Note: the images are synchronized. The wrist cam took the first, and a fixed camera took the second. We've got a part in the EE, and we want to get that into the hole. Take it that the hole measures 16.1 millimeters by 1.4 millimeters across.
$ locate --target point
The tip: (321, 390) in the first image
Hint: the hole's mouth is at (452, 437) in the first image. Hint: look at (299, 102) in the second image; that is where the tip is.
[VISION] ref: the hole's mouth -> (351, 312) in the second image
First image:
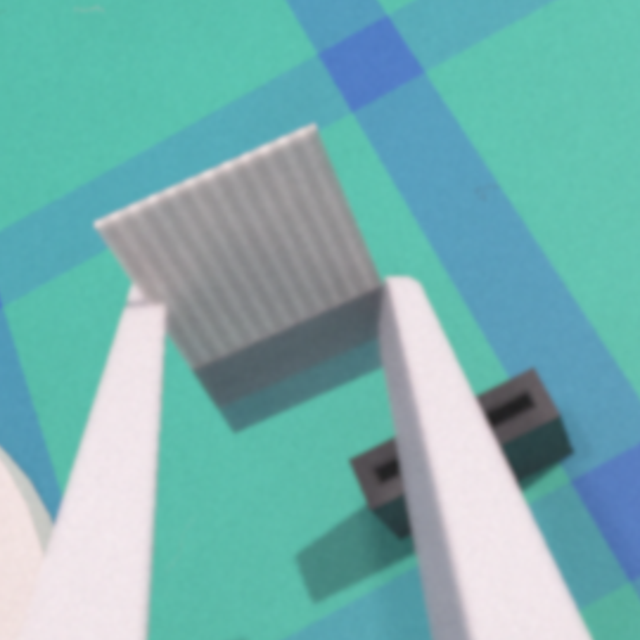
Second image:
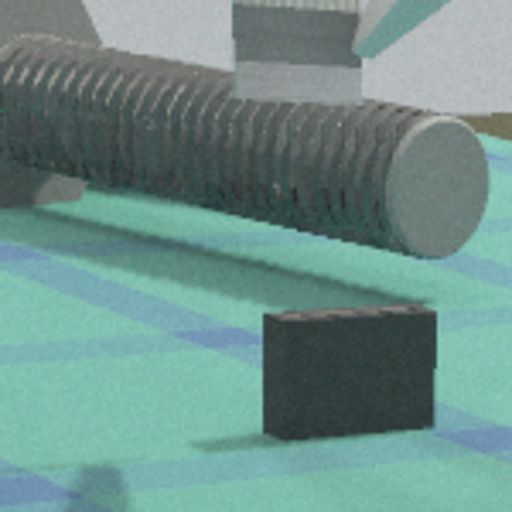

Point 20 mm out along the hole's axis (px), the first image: (409, 369)
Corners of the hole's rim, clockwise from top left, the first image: (372, 468), (526, 391), (533, 405), (378, 483)
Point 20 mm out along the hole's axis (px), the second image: (354, 132)
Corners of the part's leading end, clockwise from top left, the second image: (234, 99), (237, 99), (362, 105), (359, 105)
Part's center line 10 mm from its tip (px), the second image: (297, 8)
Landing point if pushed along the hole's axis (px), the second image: (296, 314)
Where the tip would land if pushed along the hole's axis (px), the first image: (385, 465)

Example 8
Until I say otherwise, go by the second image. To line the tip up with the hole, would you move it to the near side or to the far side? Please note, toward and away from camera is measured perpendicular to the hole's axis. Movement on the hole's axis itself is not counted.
Far side

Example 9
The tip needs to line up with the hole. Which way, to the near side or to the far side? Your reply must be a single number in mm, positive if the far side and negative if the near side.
3

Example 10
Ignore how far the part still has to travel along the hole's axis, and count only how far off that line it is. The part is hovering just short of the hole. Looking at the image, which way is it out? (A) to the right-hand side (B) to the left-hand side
B

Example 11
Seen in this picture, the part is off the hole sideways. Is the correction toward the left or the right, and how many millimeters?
Toward the right, 6 mm

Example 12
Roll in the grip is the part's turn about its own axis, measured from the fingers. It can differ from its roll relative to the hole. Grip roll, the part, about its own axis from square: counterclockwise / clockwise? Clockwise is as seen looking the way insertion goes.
Counterclockwise

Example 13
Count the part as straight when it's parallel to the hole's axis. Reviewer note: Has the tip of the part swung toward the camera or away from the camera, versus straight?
The tip has swung 11.1° toward the camera.

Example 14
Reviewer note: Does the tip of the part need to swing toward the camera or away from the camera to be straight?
The tip needs to swing 11.1° away from the camera.

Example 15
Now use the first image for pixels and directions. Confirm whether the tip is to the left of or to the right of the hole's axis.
Left
